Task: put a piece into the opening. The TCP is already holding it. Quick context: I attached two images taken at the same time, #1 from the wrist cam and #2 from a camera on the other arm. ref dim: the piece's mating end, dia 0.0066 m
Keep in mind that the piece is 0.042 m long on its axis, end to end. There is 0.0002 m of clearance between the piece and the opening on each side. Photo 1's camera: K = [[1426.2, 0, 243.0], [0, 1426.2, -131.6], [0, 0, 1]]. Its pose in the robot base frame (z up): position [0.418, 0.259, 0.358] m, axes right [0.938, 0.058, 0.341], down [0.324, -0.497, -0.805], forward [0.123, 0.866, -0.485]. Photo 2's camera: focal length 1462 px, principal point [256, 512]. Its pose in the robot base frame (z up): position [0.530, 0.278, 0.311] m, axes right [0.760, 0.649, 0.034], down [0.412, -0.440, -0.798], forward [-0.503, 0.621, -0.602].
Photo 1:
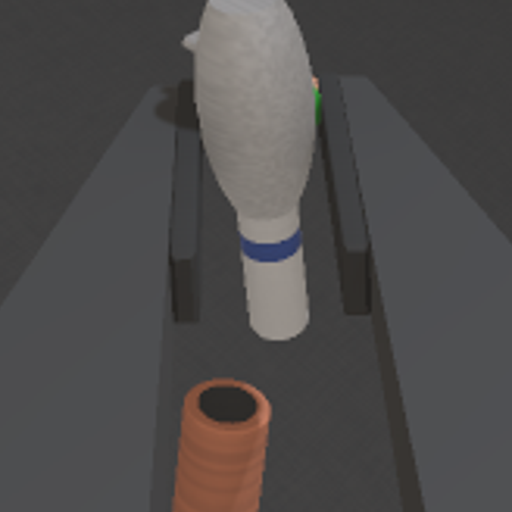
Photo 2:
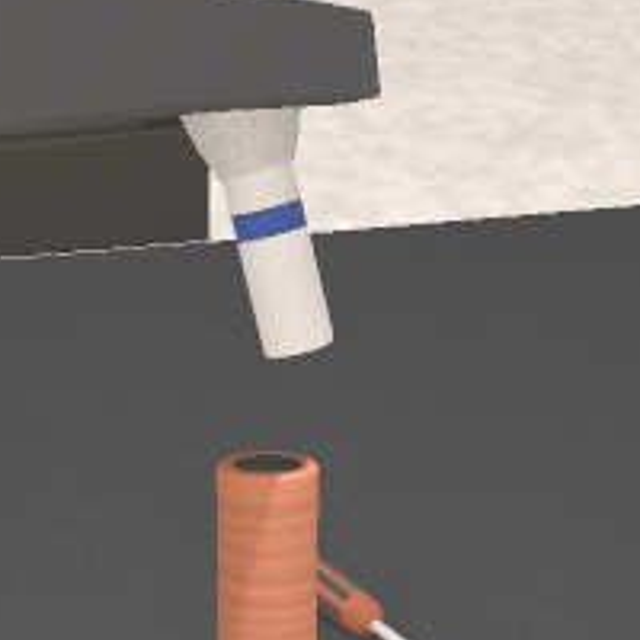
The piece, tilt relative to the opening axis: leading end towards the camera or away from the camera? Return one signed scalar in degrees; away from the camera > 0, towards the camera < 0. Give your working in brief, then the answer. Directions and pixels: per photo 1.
If it were straight, the piece would be seen about 57° from end-on
It's seen about 48° from end-on
Its tail end leans 57 - 48 = 9° towards the camera, so its leading end points away from the camera
Answer: +9
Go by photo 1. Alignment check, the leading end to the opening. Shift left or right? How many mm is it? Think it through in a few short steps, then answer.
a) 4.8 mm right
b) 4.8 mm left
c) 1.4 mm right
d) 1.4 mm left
Leading end at [279, 320], opening at [227, 404]
Gap along the axis ≈ 12.2 mm
Pushed straight in, it lands at [268, 412]
Its miss has a component of 41.4 px right
Scale that way ≈ 8.71 px/mm
Offset = 41.4 / 8.71 = 4.8 mm
Answer: b
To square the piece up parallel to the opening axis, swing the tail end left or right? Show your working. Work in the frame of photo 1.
Leading end at [279, 320]
30 mm back along its center line: [254, 95]
If it were straight, that would be at [309, 75]
The difference has a component of 52.1 px left
At about 9.52 px/mm, that's 52.1 / 9.52 = 5.5 mm
Its tail end leans asin(5.5 / 30) = 11° that way, so its leading end points right
Answer: Right
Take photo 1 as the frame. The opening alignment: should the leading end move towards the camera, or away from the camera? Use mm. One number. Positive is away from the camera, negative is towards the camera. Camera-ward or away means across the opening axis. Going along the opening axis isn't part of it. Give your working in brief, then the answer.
Photo 1: leading end at [279, 320], opening at [227, 404]
Photo 2: leading end at [299, 347], opening at [267, 463]
Let g be the gap along the axis, d the offset away from photo 1's camera, and s the offset to the right in photo 1
s ≈ 4.8 mm
In photo 1 it looks 9.4 mm out along the axis: 0.8 g + 0.59 d - 0.01 s = 9.4
In photo 2 it looks 3.0 mm across the axis (right is positive): 0.69 d + 0.72 s = 3.0
Solving: g = 12.3 mm, d = -0.7 mm
Answer: +0.7
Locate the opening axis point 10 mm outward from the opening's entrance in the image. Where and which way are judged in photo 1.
[236, 328]
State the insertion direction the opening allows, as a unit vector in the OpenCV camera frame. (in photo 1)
[-0.10, 0.96, 0.28]
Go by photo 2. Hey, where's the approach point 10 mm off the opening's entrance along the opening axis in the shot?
[267, 363]
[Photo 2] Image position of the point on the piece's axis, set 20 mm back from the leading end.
[248, 134]
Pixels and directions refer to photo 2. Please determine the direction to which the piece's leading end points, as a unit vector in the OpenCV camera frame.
[0.24, 0.93, 0.27]
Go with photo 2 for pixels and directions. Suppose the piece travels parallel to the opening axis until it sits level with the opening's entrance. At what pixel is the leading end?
[298, 473]
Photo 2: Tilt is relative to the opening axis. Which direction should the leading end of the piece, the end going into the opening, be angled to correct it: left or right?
left
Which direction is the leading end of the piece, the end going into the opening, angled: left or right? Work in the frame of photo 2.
right
